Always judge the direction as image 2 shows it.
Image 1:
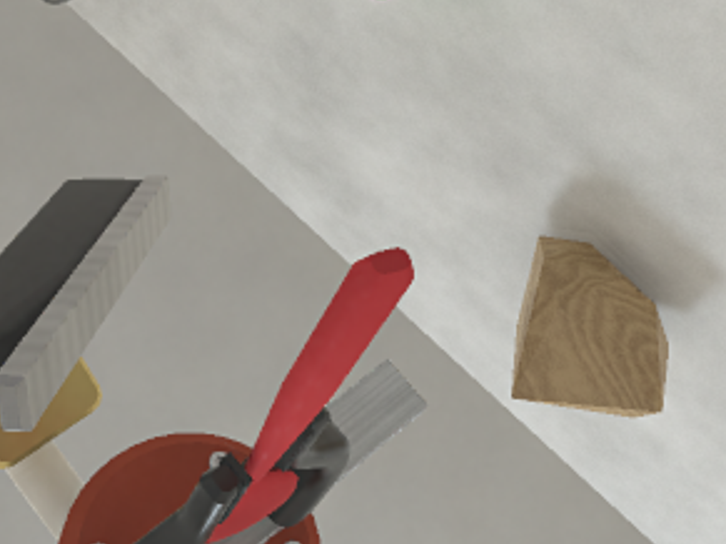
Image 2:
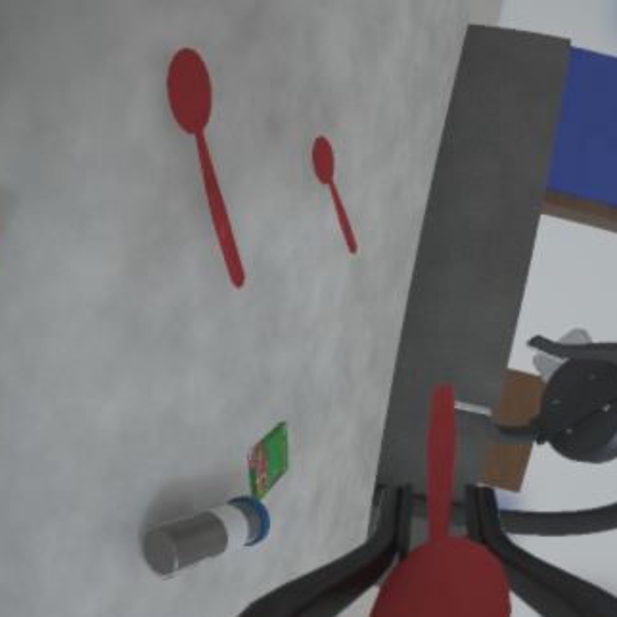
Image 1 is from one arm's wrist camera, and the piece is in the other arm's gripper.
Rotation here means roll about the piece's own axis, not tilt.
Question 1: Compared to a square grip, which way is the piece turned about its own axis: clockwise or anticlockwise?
Anticlockwise
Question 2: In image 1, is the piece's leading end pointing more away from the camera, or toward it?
Toward
